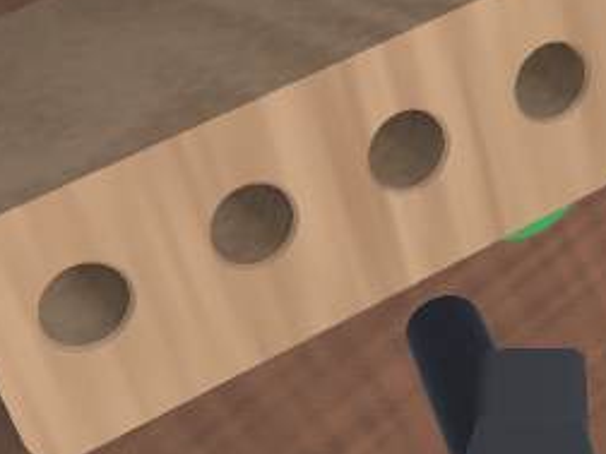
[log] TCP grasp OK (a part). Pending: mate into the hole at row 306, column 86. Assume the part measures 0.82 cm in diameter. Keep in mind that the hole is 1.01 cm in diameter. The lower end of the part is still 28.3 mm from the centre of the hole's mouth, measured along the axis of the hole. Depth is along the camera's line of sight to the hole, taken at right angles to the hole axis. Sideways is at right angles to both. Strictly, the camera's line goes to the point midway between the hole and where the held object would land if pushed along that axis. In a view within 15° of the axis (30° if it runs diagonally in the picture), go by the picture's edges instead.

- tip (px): x=444, y=329
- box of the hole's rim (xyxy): [39, 265, 131, 348]
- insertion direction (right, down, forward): [-0.54, -0.41, 0.74]
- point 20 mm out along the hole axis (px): x=151, y=393
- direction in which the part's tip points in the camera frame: [-0.28, -0.47, 0.84]
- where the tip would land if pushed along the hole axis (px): x=326, y=221
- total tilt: 17 deg
